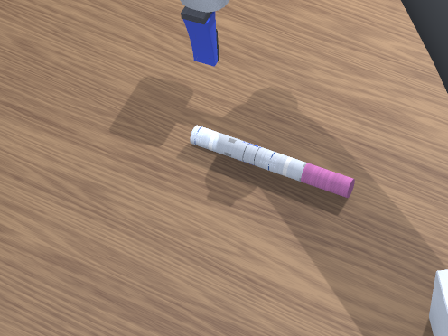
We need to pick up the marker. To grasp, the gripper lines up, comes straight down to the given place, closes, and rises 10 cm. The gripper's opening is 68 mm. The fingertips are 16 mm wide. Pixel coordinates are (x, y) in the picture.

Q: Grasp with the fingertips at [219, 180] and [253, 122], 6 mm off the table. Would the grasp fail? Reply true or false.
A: false
